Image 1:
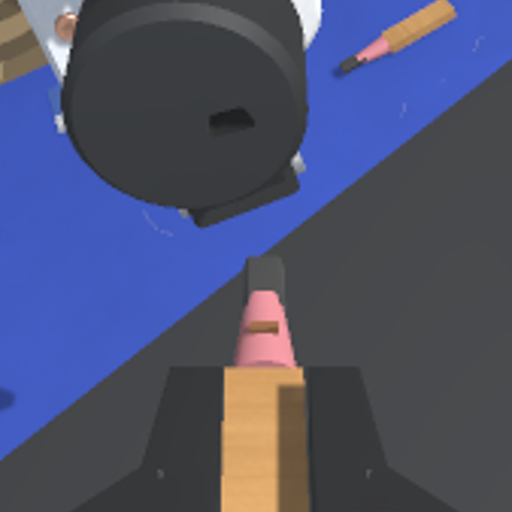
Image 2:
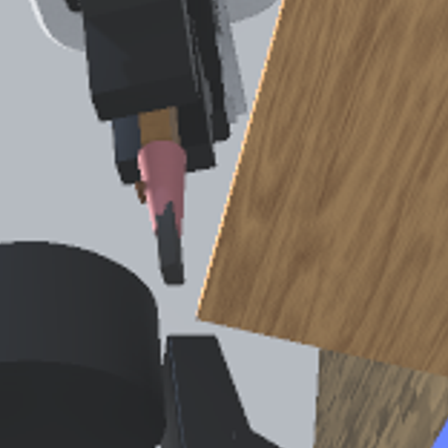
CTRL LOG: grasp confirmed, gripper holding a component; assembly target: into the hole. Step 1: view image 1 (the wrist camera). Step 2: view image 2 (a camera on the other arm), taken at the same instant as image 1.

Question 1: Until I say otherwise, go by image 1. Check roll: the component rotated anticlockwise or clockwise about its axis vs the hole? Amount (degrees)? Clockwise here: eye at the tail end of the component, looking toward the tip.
17 deg clockwise

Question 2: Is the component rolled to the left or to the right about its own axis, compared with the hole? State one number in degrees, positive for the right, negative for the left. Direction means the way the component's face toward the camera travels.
+17

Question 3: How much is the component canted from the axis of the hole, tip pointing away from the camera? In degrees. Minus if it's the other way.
0

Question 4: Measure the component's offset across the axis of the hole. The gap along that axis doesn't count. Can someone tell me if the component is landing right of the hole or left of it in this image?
It's landing right of it.

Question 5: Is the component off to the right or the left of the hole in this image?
The right

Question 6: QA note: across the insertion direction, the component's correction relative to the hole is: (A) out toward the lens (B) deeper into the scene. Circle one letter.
A

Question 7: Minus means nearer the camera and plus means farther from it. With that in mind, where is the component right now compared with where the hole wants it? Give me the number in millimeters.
+15.3 mm
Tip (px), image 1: (263, 263)
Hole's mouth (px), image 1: (229, 121)
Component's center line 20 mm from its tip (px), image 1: (264, 382)
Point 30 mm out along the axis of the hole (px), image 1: (224, 292)
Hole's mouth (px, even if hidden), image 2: (46, 332)
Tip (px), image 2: (171, 275)
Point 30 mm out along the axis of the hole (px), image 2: (46, 150)
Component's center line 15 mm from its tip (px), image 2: (164, 185)
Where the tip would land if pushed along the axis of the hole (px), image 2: (176, 330)
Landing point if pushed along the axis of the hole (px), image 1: (263, 220)
